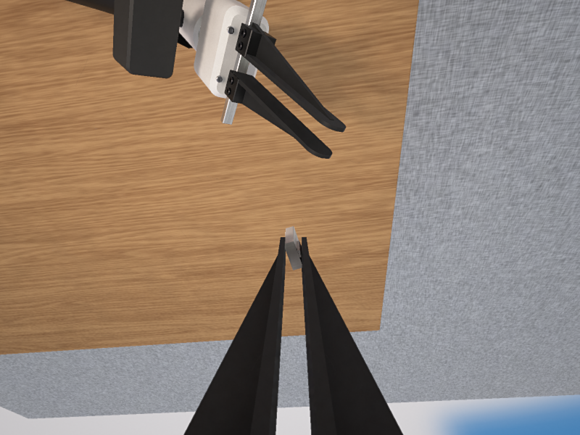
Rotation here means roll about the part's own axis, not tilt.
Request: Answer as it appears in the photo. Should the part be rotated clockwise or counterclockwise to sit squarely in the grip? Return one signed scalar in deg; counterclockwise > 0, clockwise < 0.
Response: -18

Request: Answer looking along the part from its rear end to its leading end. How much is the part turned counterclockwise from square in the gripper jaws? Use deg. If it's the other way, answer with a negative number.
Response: 18
